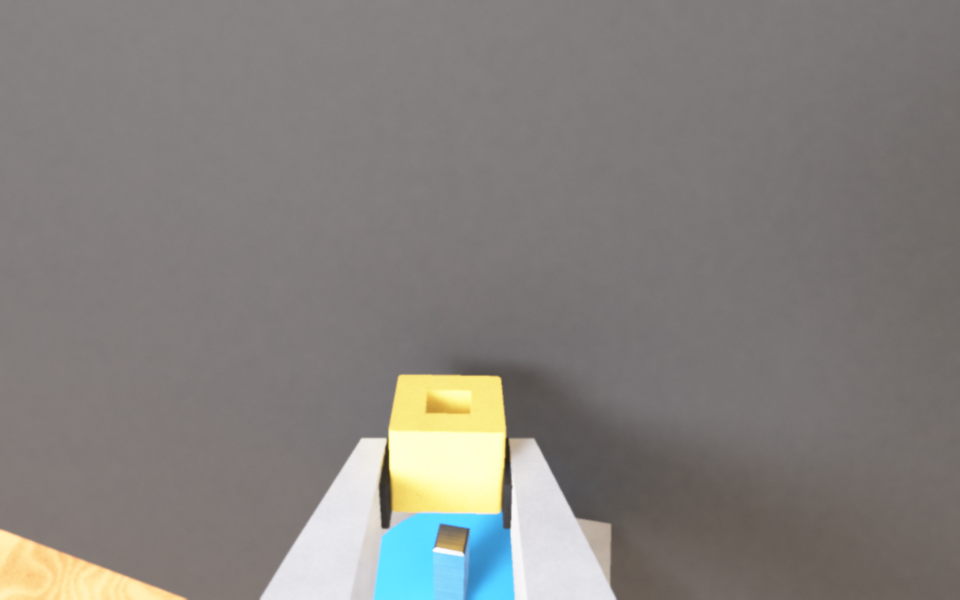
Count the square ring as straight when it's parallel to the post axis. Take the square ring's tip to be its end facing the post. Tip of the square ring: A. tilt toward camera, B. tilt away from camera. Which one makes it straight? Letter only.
B
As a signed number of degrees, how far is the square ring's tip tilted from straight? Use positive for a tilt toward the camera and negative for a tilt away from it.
+16.6°
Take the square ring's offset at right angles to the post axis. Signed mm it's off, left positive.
1.2 mm
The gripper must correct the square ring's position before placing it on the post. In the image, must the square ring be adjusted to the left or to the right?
To the right
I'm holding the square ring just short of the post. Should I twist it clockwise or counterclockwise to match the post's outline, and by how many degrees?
Clockwise, 10.1 degrees.
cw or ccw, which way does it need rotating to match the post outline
cw
